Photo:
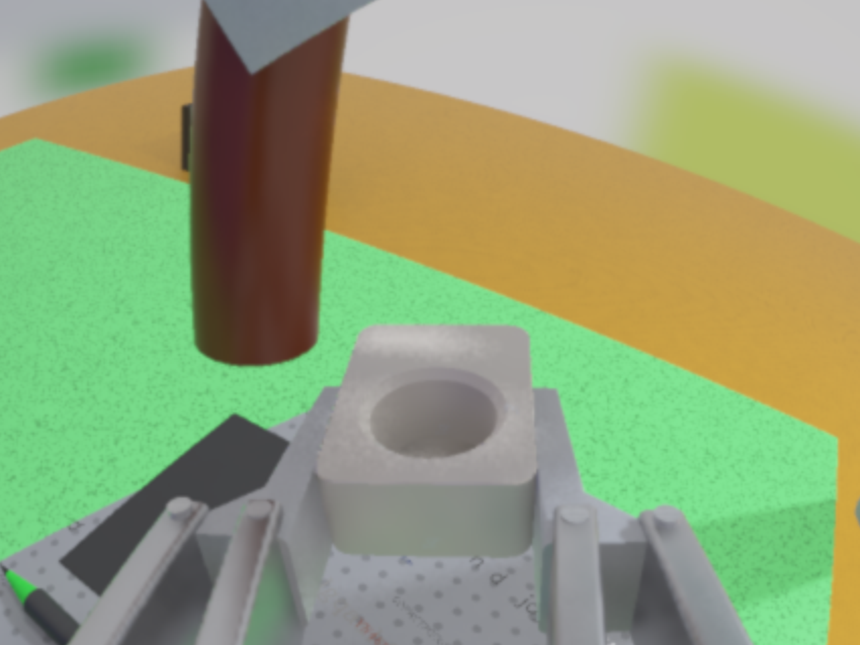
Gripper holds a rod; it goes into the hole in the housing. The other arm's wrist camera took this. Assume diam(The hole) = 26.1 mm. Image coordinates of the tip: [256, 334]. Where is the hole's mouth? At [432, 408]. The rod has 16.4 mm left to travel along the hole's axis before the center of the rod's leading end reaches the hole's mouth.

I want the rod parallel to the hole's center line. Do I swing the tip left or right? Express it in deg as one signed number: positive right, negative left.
9.7

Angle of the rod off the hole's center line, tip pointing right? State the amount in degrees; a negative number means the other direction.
-9.7

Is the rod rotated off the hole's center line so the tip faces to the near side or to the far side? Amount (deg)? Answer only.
1.7 degrees to the near side

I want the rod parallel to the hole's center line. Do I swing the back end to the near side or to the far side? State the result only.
near side

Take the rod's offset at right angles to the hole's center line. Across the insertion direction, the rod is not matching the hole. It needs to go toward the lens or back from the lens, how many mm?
Toward the lens, 11.7 mm.

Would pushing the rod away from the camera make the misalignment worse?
Yes
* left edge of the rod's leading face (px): [193, 335]
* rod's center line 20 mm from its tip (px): [256, 237]
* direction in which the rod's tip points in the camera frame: [-0.21, 0.80, 0.56]
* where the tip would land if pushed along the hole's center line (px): [271, 401]
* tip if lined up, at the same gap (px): [428, 338]
